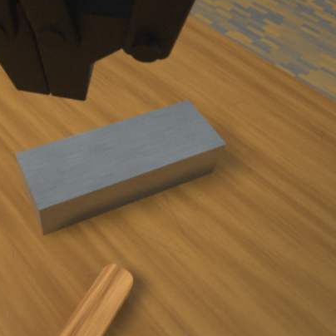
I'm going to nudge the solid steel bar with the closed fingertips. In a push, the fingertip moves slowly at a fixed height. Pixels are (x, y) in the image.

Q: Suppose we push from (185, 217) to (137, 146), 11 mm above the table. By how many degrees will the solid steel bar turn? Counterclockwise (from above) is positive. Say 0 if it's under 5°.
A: 37
